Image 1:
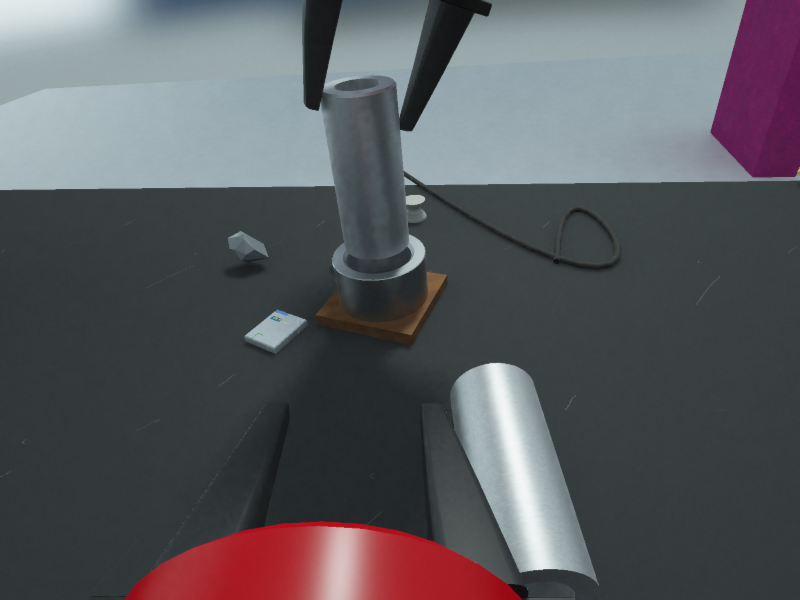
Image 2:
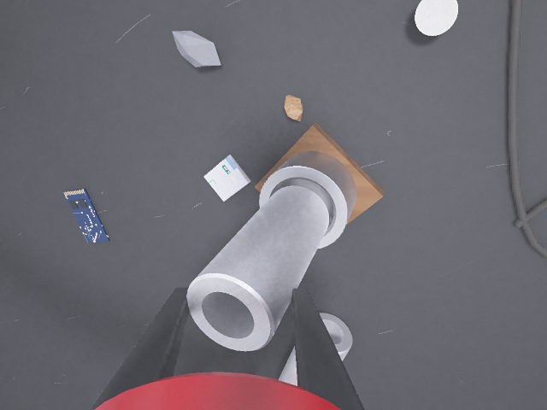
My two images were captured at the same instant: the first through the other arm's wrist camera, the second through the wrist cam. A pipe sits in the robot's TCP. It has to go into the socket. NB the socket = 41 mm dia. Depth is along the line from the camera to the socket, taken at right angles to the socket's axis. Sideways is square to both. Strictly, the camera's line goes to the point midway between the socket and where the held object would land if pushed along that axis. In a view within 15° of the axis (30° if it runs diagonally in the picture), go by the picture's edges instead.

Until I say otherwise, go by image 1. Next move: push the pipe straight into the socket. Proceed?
Yes. It's lined up and straight, so guide it straight in.
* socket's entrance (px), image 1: (378, 253)
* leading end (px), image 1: (377, 242)
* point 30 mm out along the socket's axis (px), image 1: (373, 210)
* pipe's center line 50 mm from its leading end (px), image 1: (367, 164)
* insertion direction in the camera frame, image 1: [0.09, 0.81, 0.58]
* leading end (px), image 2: (297, 215)
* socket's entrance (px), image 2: (301, 210)
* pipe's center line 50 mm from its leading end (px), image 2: (266, 259)
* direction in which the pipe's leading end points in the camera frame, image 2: [0.37, -0.43, 0.82]
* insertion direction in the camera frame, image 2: [0.37, -0.43, 0.82]
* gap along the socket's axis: 8.0 mm
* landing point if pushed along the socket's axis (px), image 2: (301, 210)
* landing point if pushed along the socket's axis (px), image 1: (378, 253)
